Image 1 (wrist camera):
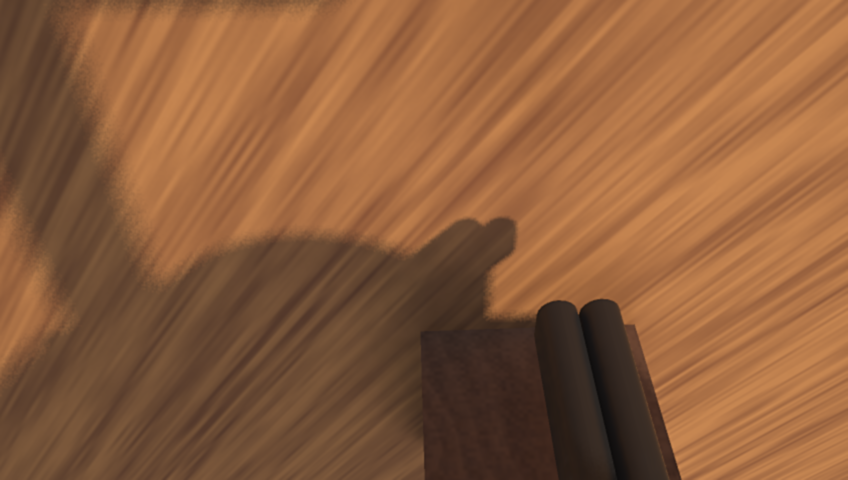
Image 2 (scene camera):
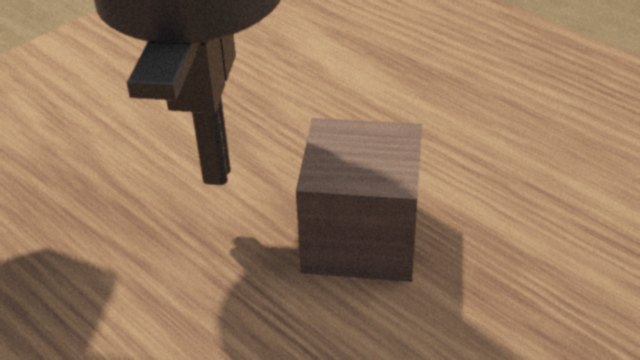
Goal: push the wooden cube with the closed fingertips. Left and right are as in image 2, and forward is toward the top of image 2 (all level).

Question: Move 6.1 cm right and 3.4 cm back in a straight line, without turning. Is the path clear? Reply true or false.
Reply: false
